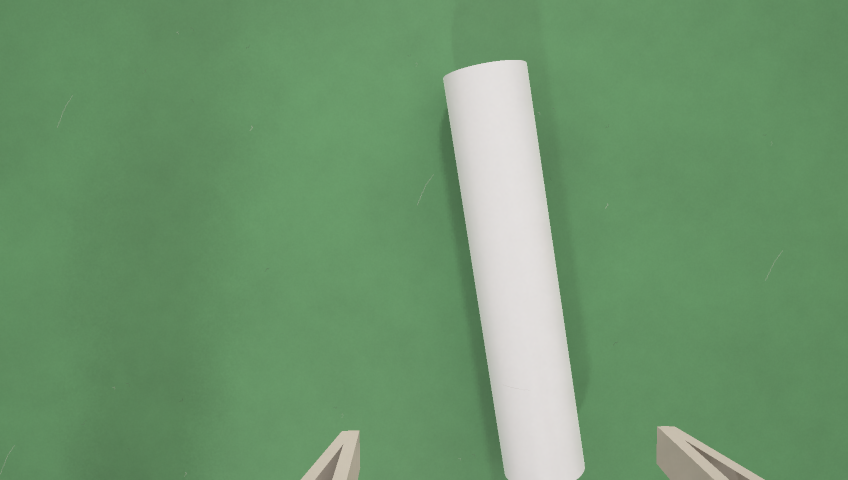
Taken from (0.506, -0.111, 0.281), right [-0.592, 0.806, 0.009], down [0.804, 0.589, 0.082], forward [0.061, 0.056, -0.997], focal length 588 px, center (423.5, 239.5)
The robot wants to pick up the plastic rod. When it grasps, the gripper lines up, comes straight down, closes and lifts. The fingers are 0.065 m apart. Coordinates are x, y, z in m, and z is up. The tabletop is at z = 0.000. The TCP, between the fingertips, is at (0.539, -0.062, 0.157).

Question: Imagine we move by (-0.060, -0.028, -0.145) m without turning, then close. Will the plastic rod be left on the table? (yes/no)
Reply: no

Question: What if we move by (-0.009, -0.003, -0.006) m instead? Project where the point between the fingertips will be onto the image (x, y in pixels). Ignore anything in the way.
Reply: (518, 395)

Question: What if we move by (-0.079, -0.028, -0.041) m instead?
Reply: (575, 104)

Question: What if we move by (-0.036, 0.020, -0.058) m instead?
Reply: (601, 314)

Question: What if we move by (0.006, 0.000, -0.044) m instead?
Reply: (472, 399)

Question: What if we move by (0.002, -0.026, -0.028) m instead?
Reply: (409, 352)

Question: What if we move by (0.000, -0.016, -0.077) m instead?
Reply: (438, 325)

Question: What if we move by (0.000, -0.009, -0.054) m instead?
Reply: (460, 356)

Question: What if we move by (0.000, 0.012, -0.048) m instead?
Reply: (517, 402)
